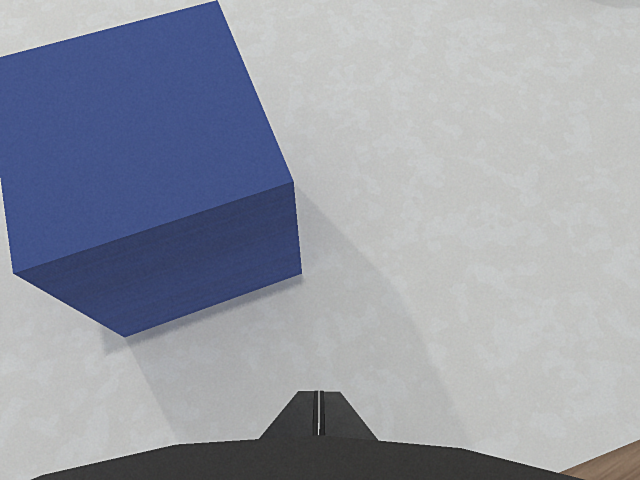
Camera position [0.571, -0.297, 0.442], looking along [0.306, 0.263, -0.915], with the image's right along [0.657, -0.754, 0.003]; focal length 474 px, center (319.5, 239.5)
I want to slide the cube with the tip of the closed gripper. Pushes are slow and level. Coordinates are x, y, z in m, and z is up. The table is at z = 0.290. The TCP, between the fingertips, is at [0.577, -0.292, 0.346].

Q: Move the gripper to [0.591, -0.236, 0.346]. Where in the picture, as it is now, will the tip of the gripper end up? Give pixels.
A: [177, 188]

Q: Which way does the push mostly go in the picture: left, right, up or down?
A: up

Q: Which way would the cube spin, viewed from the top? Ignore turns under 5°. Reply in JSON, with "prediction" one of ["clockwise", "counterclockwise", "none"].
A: {"prediction": "none"}
